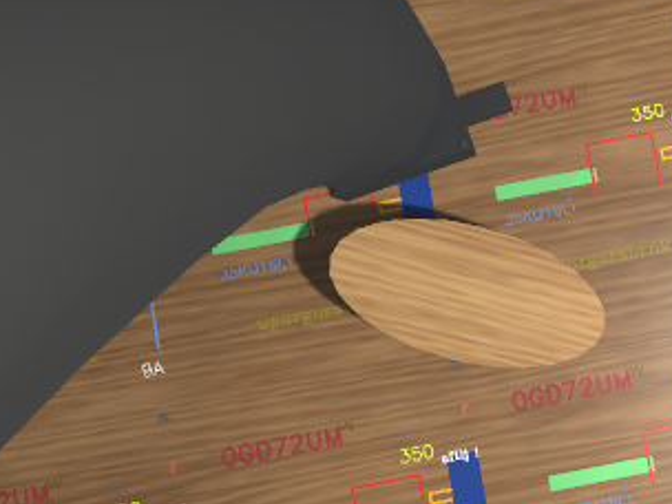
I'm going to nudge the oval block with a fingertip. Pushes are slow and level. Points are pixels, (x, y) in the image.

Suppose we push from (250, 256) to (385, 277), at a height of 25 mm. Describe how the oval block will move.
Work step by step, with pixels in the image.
In the image, it goes mostly right.
The center of mass is at (471, 291).
The push's line passes through the center of mass.
Pushing right, through the center of mass, slides it with almost no turn.
Answer: It slides along with almost no turn.
